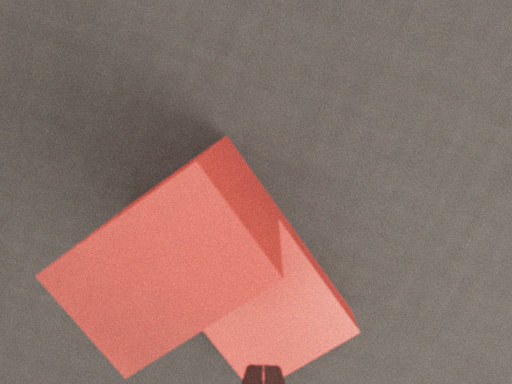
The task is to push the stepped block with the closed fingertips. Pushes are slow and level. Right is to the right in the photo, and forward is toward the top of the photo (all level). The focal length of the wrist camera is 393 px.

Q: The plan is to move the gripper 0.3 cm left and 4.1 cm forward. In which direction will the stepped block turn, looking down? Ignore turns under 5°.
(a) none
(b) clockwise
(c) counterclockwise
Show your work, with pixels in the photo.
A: The push goes from [263, 370] to [253, 243].
In the photo, it goes mostly up.
The center of mass is at [212, 255]. Projected to the push's height, it's at [204, 276].
The push's line passes right of the center of mass.
Pushing up, right of the center of mass, turns it counterclockwise.
Answer: c
